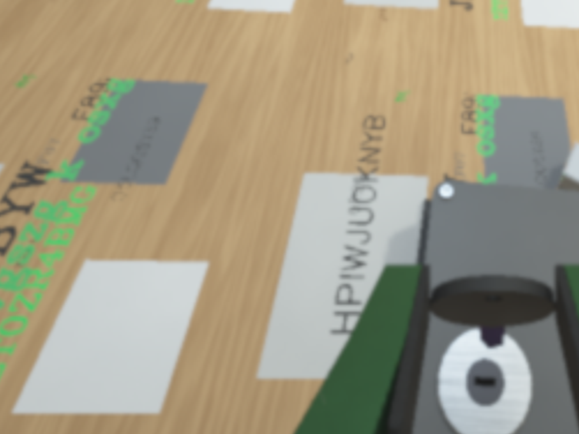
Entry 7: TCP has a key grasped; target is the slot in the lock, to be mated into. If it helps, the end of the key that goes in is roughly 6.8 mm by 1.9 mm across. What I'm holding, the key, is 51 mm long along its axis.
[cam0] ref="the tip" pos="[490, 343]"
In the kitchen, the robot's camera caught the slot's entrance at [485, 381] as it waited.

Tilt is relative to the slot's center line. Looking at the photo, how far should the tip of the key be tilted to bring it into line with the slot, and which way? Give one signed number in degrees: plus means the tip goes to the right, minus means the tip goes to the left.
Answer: -6°

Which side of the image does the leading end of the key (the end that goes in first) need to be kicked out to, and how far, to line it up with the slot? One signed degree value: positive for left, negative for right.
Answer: 6°
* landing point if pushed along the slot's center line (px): [476, 377]

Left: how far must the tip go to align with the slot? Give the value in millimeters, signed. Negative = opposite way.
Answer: -2.8

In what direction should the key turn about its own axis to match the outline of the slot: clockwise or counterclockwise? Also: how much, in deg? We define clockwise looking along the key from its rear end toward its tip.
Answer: 2° clockwise

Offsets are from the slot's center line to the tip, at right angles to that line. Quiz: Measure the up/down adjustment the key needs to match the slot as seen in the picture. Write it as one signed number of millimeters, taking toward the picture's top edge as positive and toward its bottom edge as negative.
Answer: -1.1 mm

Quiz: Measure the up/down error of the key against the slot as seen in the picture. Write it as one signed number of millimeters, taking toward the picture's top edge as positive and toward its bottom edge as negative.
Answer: +1.1 mm

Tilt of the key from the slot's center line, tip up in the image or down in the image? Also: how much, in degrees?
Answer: 1° up

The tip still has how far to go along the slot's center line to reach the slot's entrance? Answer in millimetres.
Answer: Can't tell exactly from nearly end-on: about 38 to 61 mm. A look from the side would help.
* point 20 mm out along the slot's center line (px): [492, 367]
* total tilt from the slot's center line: 6°
